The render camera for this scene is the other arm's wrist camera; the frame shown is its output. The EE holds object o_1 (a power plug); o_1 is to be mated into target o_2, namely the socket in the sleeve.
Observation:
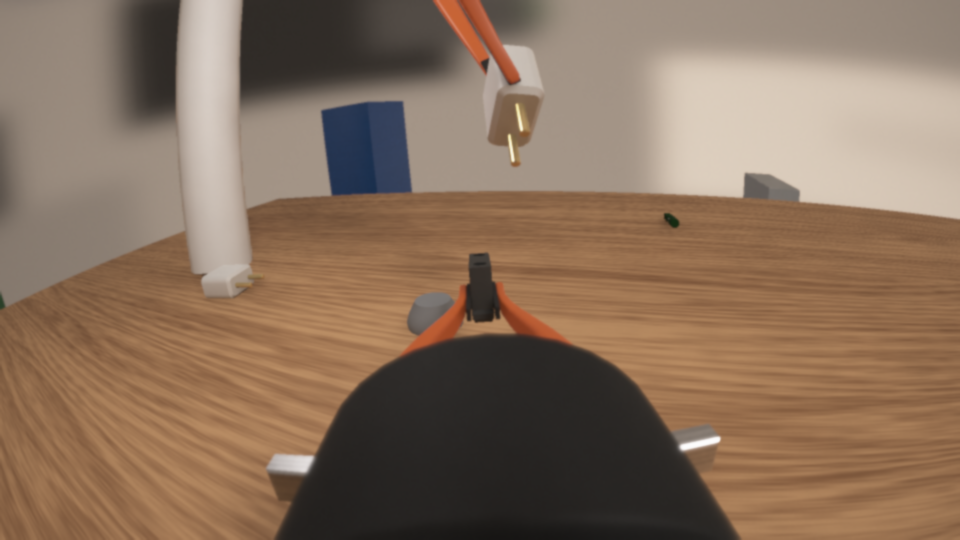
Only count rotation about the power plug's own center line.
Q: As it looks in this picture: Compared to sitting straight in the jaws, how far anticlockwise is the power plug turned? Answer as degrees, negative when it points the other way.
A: -14
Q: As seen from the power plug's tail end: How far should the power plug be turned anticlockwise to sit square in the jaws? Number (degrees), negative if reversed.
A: -14
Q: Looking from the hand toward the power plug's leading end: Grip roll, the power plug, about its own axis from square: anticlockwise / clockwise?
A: anticlockwise
